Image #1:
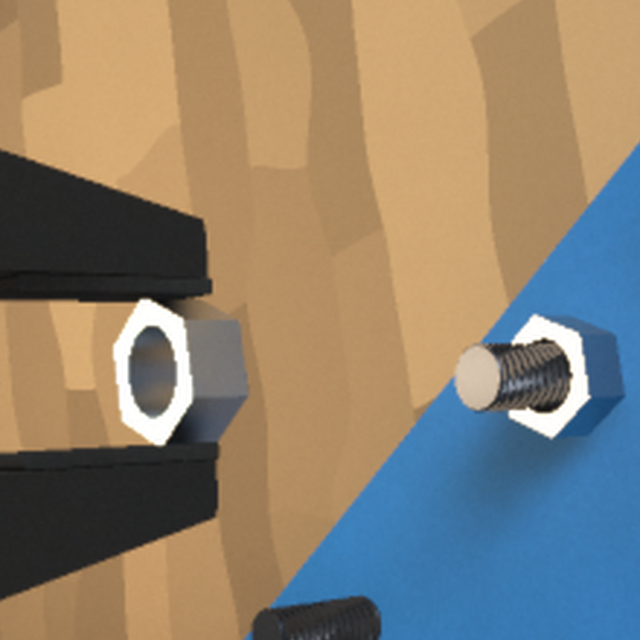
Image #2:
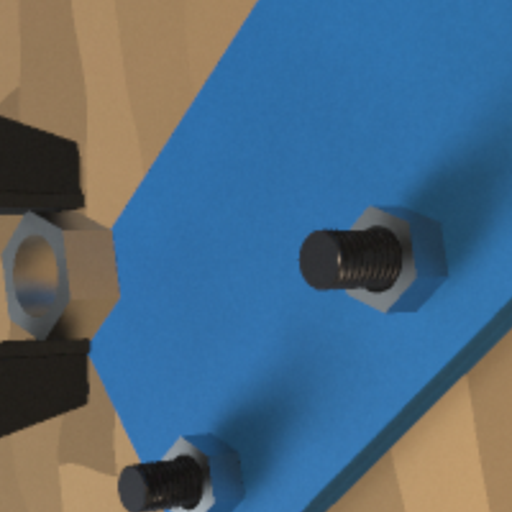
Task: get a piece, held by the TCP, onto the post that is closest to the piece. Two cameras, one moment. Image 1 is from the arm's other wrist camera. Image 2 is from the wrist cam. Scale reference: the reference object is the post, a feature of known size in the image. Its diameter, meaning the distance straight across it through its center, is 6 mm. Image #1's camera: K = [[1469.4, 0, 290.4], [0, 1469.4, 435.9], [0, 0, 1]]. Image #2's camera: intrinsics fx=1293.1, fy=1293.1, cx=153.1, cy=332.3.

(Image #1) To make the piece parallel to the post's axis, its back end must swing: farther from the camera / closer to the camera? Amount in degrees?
0.0°
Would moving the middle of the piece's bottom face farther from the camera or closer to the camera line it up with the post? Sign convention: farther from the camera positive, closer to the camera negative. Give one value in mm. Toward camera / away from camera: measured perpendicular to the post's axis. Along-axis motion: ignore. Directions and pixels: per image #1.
-0.2
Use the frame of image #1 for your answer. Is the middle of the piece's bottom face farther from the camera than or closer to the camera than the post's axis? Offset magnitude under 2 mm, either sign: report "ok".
ok
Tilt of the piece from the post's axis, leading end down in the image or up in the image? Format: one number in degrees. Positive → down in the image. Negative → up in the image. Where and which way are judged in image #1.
0.0
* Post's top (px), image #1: [477, 378]
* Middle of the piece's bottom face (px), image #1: [210, 370]
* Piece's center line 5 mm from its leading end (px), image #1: [153, 371]
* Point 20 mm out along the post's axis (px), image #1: [291, 382]
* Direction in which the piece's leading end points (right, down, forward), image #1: [0.79, -0.04, 0.61]
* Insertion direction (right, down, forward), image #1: [0.79, -0.04, 0.61]
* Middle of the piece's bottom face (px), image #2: [86, 274]
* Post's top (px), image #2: [318, 259]
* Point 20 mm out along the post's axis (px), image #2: [154, 261]
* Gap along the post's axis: 27.4 mm
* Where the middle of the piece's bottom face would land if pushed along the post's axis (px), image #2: [319, 270]
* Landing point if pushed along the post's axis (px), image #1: [475, 365]
